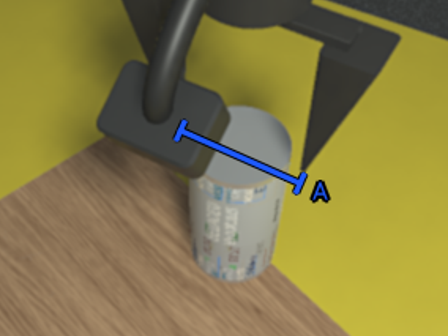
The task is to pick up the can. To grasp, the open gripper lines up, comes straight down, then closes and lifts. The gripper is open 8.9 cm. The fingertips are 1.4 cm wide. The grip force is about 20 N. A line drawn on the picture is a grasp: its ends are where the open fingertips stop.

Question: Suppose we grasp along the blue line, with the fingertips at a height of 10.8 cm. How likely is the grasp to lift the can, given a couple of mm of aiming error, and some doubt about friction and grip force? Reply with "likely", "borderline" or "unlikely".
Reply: likely
